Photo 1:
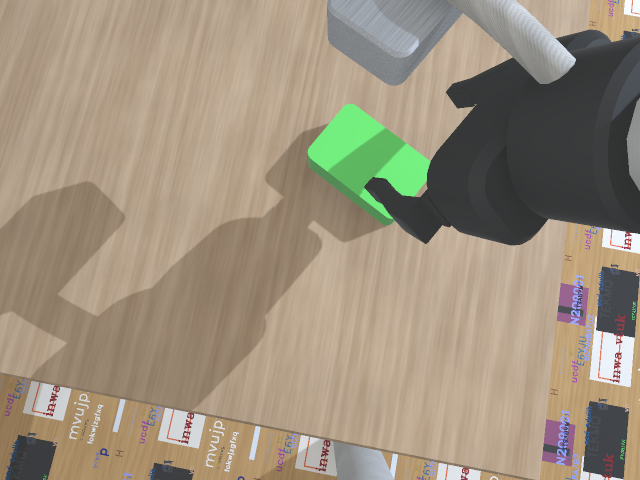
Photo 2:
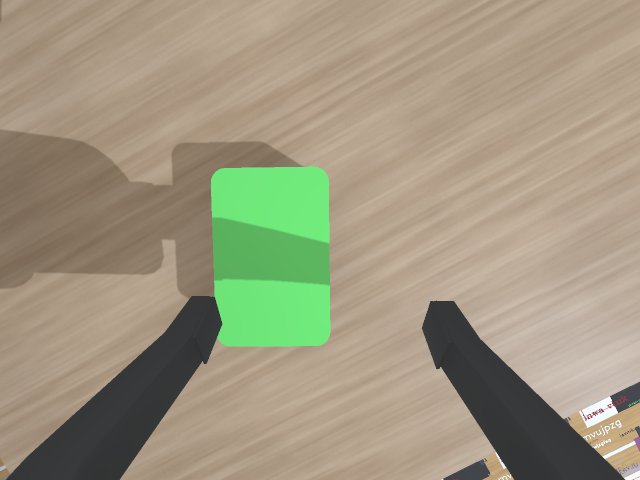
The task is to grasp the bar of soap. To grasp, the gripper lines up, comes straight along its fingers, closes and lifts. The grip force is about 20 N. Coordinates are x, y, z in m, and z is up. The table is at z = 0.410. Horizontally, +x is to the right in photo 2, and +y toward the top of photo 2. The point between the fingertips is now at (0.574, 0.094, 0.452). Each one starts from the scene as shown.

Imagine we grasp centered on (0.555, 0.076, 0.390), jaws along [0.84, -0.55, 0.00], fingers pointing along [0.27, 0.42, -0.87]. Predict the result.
A finger hits the table on the way in.

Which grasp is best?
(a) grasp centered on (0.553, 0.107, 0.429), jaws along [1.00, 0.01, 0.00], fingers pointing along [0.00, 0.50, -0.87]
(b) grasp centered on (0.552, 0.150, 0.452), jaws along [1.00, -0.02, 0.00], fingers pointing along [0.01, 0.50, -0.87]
(a)

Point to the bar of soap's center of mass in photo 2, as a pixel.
(275, 255)

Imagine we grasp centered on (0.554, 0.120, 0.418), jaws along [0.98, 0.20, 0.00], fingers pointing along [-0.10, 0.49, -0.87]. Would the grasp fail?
No.

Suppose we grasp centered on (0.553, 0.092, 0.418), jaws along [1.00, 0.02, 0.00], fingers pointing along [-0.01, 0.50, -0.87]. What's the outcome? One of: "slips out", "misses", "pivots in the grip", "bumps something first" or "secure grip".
secure grip

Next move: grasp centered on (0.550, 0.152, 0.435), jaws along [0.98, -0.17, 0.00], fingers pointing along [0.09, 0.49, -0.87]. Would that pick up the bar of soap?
No

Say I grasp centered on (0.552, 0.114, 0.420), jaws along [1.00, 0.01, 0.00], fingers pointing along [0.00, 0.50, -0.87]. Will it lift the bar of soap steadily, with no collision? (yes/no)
yes

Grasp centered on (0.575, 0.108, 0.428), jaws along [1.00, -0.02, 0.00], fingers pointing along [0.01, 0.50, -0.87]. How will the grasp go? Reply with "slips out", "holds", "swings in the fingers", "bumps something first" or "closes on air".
bumps something first

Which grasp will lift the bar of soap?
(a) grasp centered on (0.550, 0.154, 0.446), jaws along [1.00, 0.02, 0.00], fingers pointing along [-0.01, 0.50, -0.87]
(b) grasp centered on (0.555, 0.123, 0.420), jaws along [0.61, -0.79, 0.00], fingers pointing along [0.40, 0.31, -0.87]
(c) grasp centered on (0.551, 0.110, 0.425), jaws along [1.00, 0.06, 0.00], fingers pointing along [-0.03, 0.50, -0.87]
(c)
